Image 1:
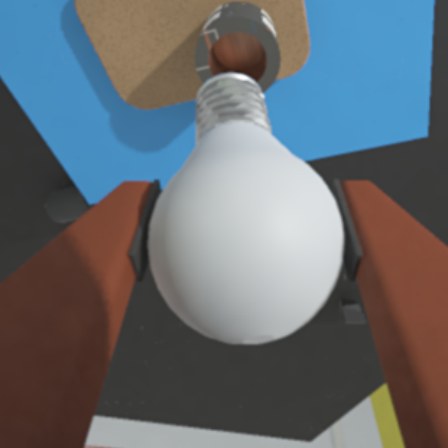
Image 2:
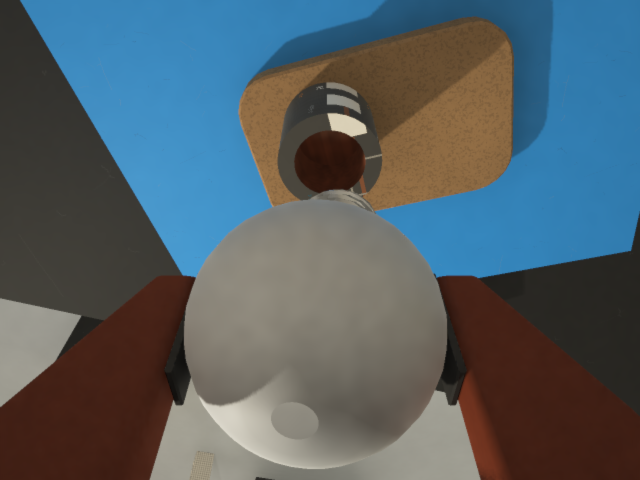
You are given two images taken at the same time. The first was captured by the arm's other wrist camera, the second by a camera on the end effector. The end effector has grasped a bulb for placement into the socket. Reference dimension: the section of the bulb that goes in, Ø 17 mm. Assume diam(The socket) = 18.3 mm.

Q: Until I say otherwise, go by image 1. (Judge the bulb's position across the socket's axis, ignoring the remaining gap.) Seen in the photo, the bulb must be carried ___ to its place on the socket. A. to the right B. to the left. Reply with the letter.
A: A
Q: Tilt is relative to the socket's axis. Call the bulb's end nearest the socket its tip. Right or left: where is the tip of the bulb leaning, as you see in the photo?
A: left
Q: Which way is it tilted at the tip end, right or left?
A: left
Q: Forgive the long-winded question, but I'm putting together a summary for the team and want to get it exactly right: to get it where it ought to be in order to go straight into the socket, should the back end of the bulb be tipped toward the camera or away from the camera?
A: Toward
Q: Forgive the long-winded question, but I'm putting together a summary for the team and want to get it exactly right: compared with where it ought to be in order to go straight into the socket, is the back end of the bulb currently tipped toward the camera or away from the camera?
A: Away
